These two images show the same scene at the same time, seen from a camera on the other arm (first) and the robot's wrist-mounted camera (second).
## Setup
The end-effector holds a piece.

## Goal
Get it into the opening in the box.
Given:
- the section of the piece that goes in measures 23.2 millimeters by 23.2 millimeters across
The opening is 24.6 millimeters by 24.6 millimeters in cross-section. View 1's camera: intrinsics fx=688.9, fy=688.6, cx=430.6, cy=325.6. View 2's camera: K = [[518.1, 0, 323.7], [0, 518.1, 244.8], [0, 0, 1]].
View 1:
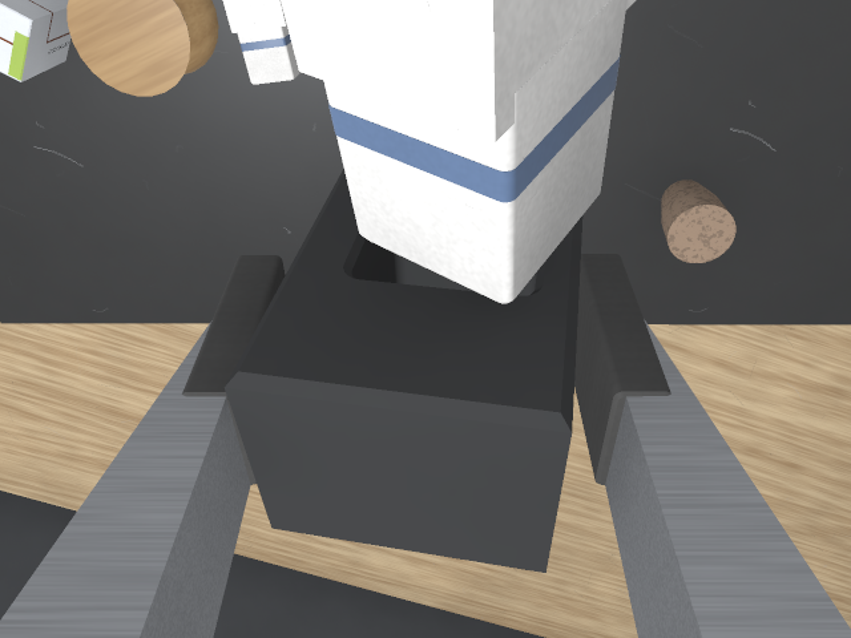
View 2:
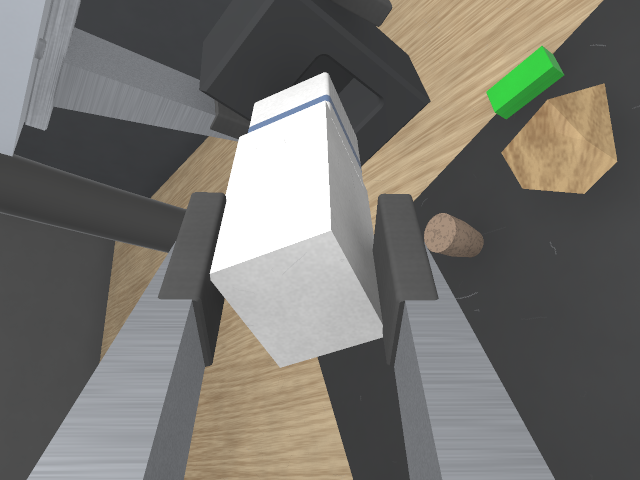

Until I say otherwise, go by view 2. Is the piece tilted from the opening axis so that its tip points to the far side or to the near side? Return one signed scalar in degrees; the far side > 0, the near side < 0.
9
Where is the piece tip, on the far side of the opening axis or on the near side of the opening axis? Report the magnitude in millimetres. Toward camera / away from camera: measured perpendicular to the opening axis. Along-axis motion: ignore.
1.1 mm to the near side
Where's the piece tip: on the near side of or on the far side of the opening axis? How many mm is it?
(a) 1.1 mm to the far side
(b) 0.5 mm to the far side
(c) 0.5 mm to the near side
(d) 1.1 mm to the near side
d
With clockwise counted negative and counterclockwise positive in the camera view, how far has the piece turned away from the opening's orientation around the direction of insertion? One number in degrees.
-26°
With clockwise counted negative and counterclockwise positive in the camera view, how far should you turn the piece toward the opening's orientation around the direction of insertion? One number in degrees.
+26°
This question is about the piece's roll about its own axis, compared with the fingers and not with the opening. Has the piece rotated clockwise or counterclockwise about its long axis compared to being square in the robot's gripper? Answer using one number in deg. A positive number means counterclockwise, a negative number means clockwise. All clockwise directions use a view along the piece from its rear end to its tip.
25
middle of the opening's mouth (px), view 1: (454, 228)
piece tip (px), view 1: (480, 217)
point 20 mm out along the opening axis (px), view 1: (454, 93)
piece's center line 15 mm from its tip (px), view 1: (476, 119)
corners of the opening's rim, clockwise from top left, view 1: (389, 177), (546, 189), (534, 292), (347, 273)
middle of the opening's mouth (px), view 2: (326, 109)
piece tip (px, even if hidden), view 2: (306, 121)
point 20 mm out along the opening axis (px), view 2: (335, 148)
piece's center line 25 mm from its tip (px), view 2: (305, 164)
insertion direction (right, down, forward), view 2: [-0.12, -0.72, 0.68]
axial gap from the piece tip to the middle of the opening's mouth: 5.7 mm
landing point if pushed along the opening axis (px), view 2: (304, 110)
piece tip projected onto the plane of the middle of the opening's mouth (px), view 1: (479, 252)
